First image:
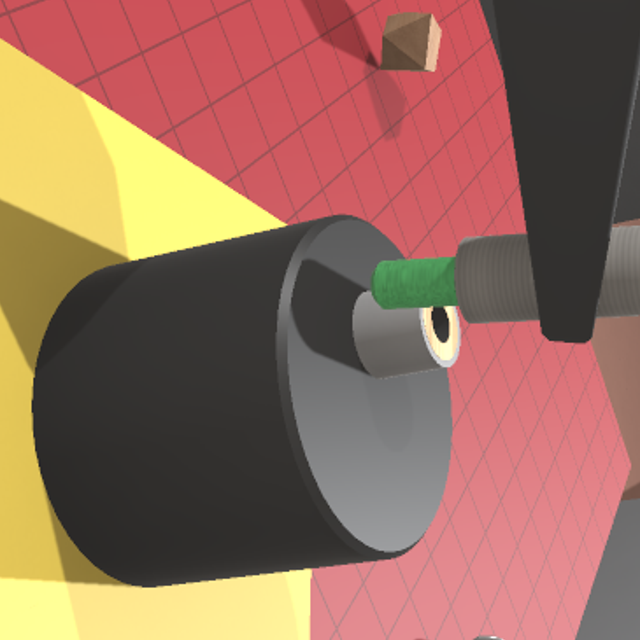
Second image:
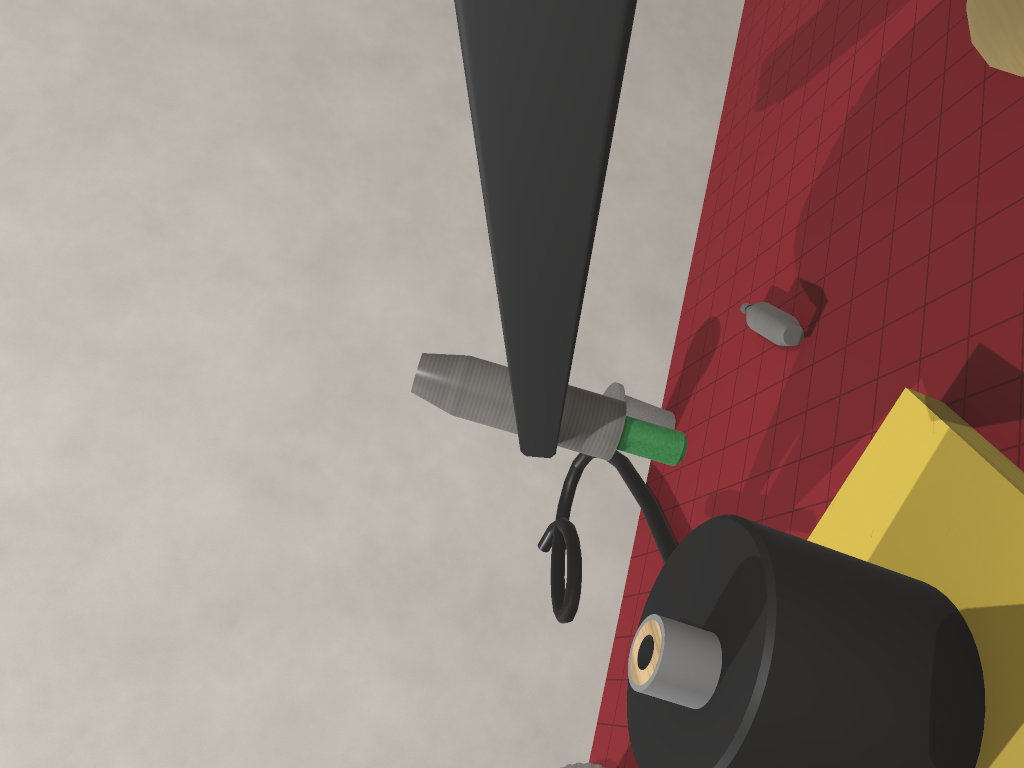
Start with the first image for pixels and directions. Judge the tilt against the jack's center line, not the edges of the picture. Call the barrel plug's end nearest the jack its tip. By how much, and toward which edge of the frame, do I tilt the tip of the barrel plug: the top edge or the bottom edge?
7° toward the bottom edge
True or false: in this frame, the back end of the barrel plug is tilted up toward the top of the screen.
False
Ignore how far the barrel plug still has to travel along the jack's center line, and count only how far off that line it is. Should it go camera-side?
No.
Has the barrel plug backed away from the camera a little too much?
No
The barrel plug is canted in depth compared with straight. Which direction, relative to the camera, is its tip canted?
Toward the camera
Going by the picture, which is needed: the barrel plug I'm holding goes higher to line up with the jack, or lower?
lower
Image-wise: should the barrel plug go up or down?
Down
